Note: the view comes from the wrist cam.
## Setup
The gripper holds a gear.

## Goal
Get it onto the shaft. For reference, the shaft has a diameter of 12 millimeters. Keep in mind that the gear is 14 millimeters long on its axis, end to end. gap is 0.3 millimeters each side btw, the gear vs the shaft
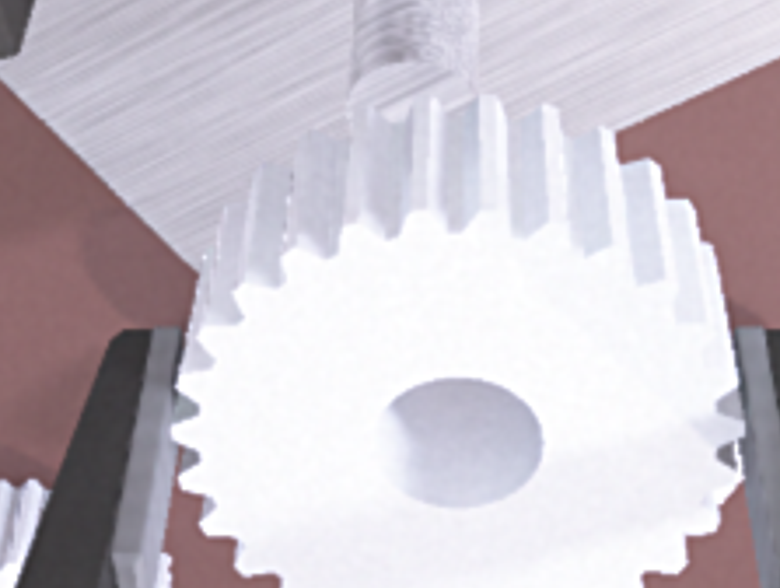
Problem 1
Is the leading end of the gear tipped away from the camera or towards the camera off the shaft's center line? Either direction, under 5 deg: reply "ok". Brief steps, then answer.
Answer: If it were straight, the gear would be seen about 49° from end-on
It's seen about 41° from end-on
Its rear end leans 49 - 41 = 8° towards the camera, so its leading end points away from the camera
=> Away
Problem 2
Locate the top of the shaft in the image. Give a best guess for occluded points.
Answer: [411, 112]
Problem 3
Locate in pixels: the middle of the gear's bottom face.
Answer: [458, 312]
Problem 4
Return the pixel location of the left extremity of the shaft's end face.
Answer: [346, 111]
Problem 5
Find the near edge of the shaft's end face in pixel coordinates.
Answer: [412, 61]
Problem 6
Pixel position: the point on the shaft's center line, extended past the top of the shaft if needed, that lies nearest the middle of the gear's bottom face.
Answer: [405, 313]
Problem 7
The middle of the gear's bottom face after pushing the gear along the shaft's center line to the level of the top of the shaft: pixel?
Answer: [458, 111]
